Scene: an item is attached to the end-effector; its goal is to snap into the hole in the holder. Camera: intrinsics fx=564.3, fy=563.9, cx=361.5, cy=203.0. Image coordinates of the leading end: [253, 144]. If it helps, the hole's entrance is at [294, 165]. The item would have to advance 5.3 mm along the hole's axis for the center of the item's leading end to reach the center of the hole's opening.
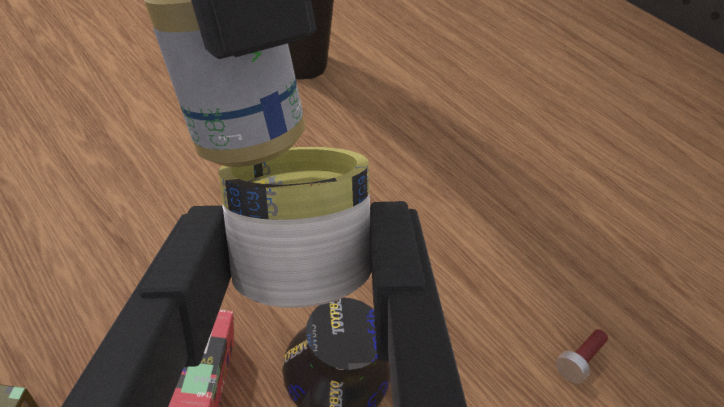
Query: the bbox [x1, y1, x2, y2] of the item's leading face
[210, 124, 296, 166]

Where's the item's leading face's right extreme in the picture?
[296, 135]

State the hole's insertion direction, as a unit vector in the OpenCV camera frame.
[0.03, 0.94, 0.34]

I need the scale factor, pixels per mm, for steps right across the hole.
5.1

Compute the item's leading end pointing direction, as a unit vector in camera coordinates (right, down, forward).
[0.14, 0.82, 0.55]

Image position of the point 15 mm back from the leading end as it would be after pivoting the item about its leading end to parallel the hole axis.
[245, 61]

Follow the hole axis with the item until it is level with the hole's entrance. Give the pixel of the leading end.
[256, 171]

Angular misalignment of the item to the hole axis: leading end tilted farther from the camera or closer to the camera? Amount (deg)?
Farther, 12.4 degrees

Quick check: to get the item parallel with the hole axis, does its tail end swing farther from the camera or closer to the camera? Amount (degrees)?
Farther, 12.4 degrees

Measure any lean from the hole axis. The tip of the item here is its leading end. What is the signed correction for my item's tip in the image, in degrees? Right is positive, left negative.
-8.6°
